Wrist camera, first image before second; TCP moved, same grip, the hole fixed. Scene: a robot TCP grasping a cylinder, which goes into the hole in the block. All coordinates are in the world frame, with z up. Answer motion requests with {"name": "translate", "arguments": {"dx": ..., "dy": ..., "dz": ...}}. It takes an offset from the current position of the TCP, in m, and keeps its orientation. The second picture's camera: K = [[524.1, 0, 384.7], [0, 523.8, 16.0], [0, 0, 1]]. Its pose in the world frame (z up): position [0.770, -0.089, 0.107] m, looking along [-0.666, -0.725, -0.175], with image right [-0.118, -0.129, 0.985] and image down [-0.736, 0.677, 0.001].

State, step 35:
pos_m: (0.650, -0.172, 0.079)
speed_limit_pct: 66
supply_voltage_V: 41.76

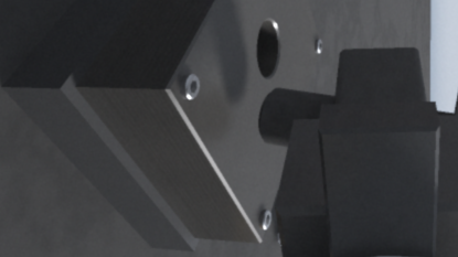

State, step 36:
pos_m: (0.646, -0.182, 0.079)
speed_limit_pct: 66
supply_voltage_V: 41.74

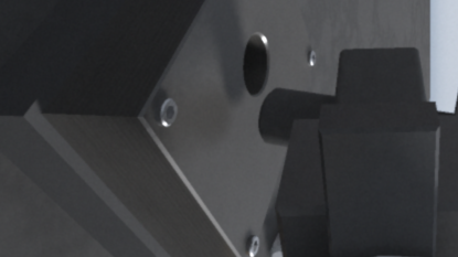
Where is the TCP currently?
(0.646, -0.182, 0.079)
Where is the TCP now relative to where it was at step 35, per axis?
(-0.004, -0.010, 0.000)
